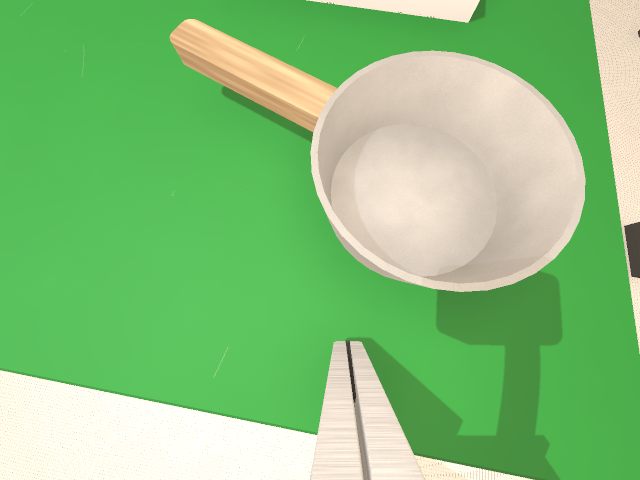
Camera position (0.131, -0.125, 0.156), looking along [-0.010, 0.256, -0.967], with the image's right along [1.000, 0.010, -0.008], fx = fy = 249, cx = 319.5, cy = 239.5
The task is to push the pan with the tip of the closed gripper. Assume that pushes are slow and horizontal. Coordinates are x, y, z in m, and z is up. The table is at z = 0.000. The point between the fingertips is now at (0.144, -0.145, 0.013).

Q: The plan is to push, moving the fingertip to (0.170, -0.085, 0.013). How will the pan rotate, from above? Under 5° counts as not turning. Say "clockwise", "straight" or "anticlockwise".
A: straight

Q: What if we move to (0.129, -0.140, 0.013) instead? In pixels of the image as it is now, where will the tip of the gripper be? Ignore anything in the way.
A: (318, 335)

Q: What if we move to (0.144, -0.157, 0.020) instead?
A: (349, 374)

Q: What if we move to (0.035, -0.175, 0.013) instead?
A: (133, 406)
